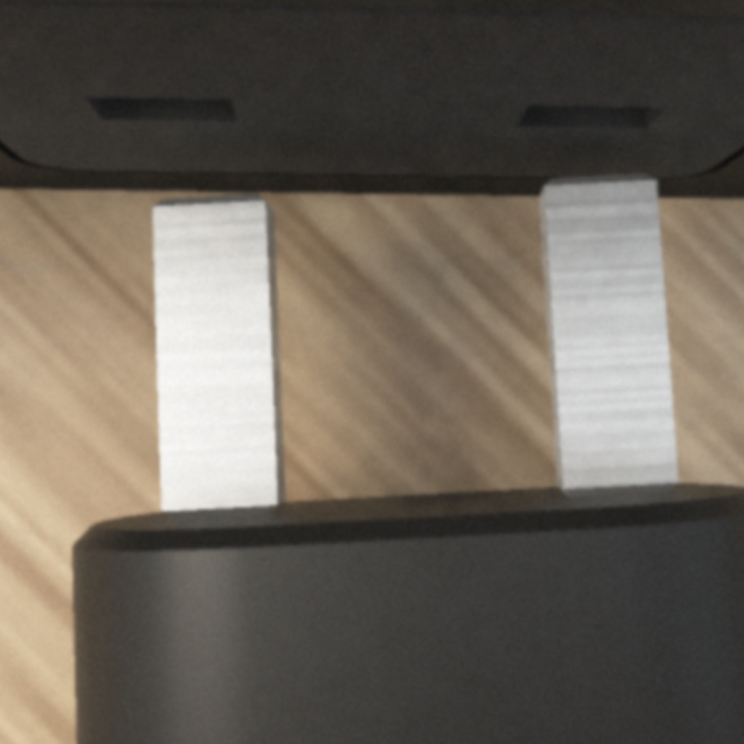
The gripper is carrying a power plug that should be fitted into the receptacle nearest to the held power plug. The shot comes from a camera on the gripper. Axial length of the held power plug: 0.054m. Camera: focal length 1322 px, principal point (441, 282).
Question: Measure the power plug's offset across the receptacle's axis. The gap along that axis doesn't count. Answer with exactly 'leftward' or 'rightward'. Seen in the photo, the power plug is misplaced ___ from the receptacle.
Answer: rightward
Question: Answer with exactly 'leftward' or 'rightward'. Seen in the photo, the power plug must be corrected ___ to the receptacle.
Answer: leftward
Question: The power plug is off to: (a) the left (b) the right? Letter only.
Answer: b
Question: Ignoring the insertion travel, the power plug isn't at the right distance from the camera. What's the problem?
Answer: It's too far from the camera.
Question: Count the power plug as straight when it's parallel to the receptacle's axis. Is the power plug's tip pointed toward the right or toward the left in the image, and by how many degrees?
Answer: Toward the left, 3°
